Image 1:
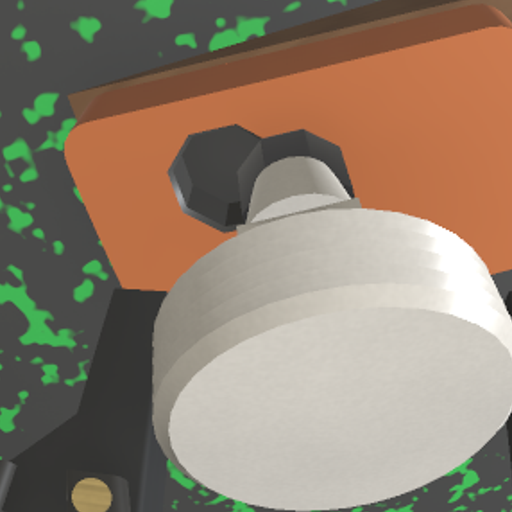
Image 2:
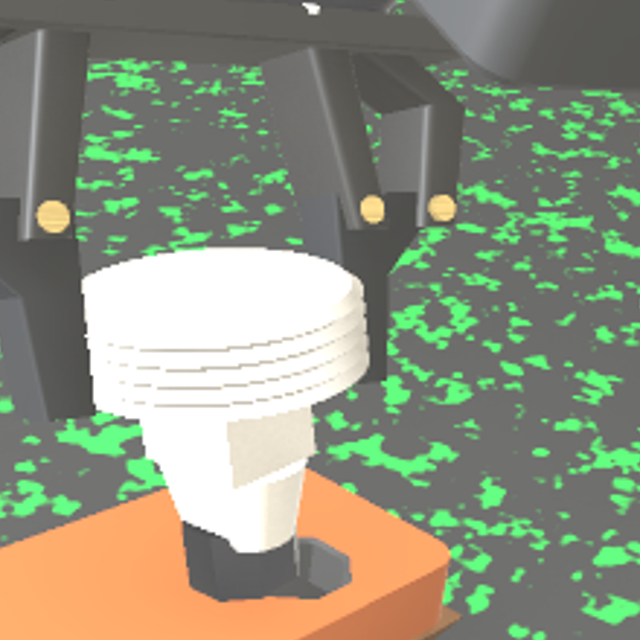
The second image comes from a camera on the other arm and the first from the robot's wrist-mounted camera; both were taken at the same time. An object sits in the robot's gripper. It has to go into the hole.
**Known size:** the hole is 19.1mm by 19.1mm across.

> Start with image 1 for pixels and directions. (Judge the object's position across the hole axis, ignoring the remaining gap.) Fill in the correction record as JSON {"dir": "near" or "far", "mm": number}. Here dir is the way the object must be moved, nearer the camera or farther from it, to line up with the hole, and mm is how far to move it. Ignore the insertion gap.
{"dir": "far", "mm": 4.6}
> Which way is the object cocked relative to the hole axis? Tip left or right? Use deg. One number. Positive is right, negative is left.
-9
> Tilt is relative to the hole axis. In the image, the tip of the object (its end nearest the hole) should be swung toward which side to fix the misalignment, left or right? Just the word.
right
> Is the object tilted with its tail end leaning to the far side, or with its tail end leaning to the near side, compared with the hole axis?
far side
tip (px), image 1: (292, 172)
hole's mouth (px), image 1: (229, 180)
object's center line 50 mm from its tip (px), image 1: (347, 422)
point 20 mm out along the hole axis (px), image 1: (218, 245)
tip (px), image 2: (246, 575)
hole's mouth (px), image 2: (291, 565)
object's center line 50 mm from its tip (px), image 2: (211, 295)
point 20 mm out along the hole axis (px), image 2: (303, 466)
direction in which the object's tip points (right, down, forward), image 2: [0.01, 0.92, 0.39]
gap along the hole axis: 2.8 mm
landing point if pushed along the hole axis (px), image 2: (244, 589)
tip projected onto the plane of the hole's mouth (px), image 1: (292, 164)
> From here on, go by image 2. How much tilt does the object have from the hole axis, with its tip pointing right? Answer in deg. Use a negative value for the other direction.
11
